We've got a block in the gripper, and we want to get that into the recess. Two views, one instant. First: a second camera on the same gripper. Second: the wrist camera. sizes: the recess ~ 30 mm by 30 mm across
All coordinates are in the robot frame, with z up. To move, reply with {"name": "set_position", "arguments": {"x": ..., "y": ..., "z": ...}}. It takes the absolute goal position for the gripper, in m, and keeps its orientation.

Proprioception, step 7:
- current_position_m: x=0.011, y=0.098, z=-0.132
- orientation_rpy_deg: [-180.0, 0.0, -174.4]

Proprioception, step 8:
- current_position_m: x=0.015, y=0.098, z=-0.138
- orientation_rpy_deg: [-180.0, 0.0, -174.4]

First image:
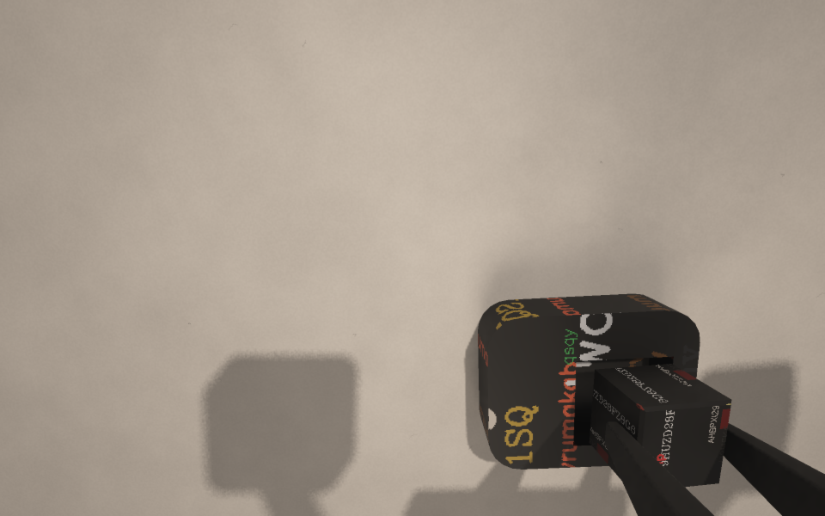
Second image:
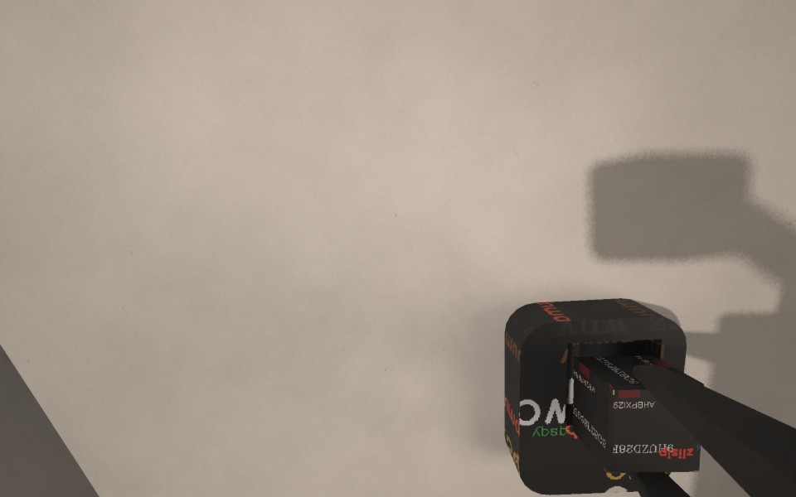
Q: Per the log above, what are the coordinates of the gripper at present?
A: x=0.015, y=0.098, z=-0.138
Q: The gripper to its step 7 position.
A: {"name": "set_position", "arguments": {"x": 0.011, "y": 0.098, "z": -0.132}}
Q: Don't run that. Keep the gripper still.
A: {"name": "set_position", "arguments": {"x": 0.015, "y": 0.098, "z": -0.138}}
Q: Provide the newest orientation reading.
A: [-180.0, 0.0, -174.4]
